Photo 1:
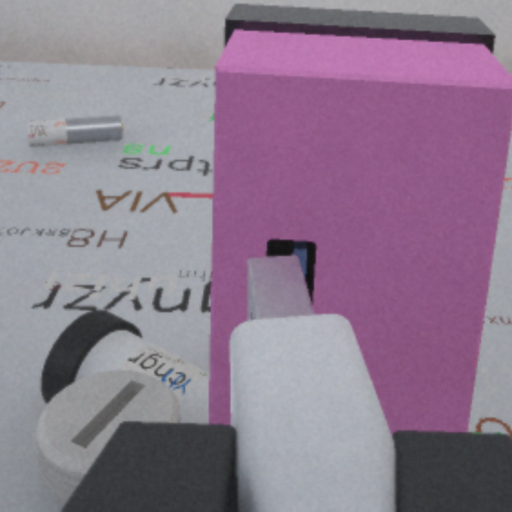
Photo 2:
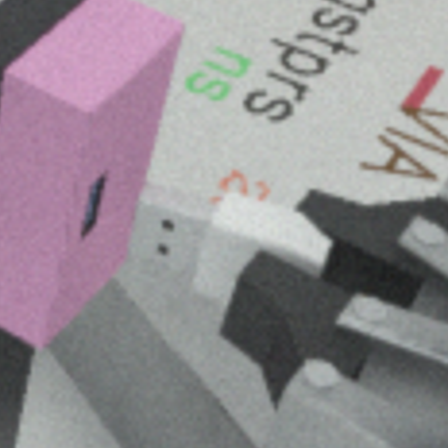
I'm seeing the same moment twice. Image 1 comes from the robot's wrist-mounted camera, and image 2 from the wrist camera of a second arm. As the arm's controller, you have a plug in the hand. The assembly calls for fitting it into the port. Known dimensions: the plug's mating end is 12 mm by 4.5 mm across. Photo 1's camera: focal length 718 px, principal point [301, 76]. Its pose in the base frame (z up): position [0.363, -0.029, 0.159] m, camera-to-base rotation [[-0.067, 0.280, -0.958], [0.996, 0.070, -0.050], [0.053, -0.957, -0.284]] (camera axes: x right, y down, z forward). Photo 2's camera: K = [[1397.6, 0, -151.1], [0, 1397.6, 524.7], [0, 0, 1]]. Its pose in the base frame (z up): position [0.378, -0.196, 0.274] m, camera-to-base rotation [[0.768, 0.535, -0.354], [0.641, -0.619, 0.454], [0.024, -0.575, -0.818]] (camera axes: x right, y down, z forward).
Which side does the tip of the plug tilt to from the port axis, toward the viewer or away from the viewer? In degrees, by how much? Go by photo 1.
away, 3°
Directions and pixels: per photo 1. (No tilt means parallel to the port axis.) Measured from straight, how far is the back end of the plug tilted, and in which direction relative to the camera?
3°, toward the camera
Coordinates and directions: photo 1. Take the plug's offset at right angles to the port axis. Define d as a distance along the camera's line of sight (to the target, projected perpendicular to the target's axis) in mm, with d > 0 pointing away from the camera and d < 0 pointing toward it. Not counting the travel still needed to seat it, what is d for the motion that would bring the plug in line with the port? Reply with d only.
3
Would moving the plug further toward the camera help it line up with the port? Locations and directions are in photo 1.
No
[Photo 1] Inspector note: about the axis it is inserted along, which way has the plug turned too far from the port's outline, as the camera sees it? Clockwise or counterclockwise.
counterclockwise
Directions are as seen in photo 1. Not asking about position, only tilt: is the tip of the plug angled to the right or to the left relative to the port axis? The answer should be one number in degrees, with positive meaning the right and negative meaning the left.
-10
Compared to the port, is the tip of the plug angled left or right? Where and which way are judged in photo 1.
Left.
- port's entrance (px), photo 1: [288, 294]
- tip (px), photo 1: [272, 315]
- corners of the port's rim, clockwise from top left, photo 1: [266, 238], [316, 241], [309, 347], [262, 344]
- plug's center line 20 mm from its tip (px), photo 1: [306, 493]
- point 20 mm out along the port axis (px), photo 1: [276, 445]
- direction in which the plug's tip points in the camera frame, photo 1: [-0.15, -0.25, 0.96]
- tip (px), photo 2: [136, 217]
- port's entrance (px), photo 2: [93, 206]
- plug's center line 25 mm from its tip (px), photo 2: [287, 266]
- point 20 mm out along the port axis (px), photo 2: [198, 260]
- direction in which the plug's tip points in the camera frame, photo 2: [-0.89, -0.37, 0.28]
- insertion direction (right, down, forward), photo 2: [-0.79, -0.51, 0.34]
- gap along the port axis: 8 mm
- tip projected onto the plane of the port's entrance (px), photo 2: [92, 195]
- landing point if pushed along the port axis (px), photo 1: [278, 265]
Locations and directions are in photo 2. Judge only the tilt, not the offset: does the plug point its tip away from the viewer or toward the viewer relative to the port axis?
toward
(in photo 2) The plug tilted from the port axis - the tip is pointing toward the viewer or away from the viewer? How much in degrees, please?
toward, 6°
